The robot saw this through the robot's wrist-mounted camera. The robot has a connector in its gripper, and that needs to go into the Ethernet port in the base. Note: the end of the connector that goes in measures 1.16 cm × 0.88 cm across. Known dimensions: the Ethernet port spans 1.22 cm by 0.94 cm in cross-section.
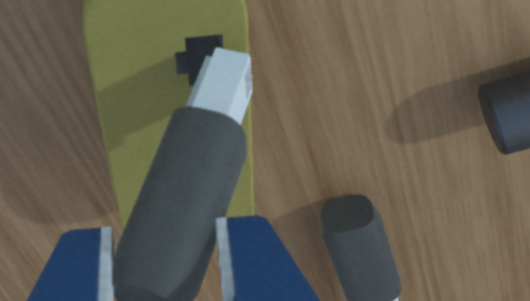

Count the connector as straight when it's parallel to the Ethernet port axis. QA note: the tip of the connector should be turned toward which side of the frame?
Left
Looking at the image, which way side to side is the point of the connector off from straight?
Right
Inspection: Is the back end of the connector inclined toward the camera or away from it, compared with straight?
The back end is inclined 12.5° away from the camera.
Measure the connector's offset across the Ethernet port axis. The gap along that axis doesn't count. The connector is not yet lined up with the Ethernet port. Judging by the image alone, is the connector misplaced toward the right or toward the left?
Toward the right
